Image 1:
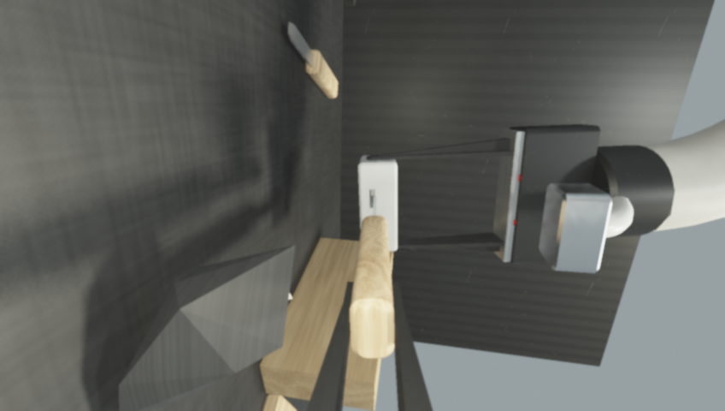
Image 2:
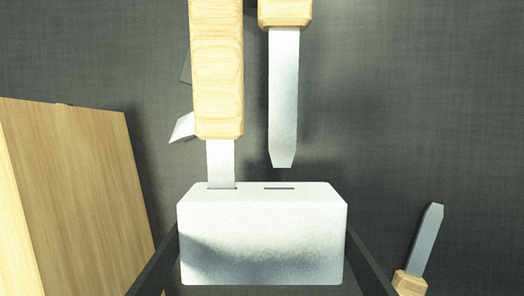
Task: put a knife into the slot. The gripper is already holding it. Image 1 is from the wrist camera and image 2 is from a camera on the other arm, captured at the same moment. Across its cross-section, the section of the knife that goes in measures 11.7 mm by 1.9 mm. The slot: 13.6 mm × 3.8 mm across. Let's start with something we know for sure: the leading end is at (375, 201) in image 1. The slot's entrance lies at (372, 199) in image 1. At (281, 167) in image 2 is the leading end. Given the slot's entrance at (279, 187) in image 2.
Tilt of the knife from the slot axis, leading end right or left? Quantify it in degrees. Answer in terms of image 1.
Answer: 0°
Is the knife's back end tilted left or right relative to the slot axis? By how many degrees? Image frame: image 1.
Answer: 0°
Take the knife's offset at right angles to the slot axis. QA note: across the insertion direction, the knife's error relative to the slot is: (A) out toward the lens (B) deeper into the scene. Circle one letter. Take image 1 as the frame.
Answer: A
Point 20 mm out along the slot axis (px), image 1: (371, 207)
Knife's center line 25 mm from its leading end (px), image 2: (282, 109)
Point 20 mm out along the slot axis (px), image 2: (279, 143)
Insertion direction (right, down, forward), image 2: [0.00, 0.98, 0.18]
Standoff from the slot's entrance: 10 mm
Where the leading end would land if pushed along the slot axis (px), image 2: (281, 189)
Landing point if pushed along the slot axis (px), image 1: (375, 197)
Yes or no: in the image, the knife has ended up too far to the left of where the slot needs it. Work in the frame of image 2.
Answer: No
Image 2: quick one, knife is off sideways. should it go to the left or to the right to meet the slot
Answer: to the left
